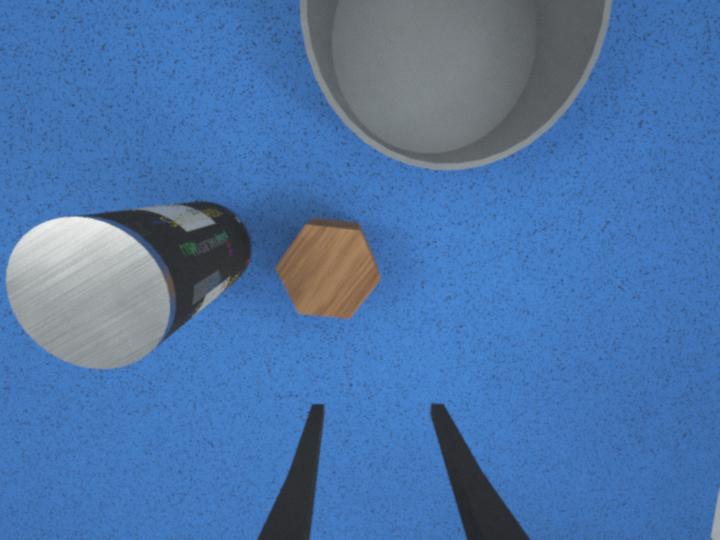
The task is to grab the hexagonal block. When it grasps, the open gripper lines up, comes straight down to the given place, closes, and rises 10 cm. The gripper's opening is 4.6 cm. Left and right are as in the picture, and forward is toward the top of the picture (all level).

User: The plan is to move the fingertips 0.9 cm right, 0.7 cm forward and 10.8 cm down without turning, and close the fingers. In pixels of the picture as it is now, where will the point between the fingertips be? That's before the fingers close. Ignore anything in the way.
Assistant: (381, 307)

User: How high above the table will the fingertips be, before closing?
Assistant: 2.1 cm

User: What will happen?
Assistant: A finger hits the hexagonal block on the way in.

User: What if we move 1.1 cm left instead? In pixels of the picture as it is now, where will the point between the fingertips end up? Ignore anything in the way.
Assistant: (352, 408)

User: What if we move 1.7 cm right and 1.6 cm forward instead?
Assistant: (417, 374)

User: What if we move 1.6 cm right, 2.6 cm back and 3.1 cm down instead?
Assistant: (403, 414)

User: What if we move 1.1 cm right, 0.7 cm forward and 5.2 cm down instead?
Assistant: (391, 341)
